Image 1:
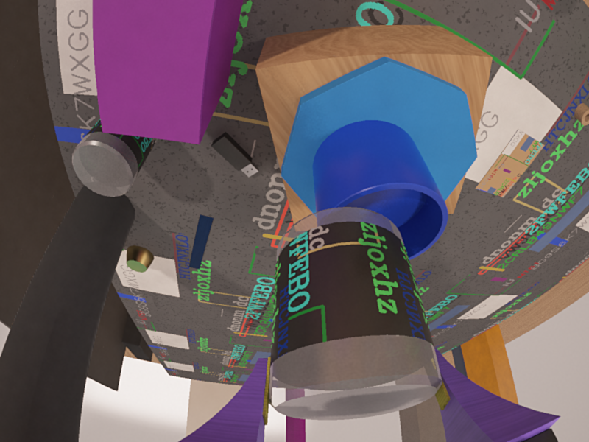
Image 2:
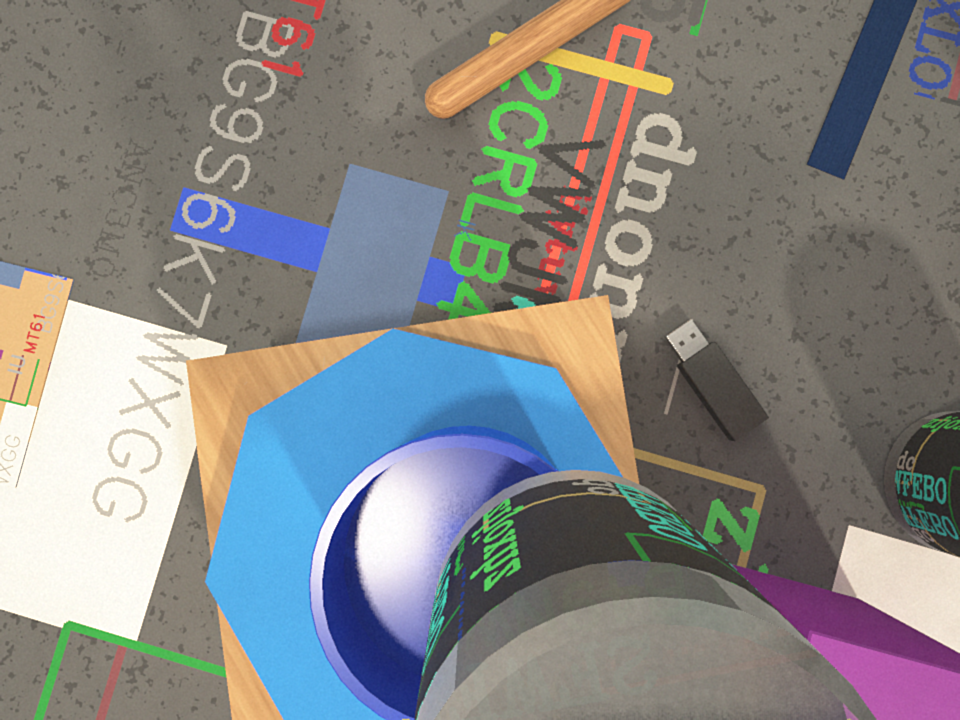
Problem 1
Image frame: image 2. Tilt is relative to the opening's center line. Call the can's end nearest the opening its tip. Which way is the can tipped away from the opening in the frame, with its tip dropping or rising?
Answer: rising

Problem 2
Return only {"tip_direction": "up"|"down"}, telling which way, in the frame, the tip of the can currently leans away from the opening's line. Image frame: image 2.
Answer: {"tip_direction": "up"}

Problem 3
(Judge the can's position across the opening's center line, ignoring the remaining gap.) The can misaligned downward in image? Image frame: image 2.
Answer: Yes

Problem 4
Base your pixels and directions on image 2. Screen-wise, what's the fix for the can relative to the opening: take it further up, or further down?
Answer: Take it further up on the screen.

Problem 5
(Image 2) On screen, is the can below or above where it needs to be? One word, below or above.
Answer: below

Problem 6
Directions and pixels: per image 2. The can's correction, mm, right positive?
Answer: -23.1 mm
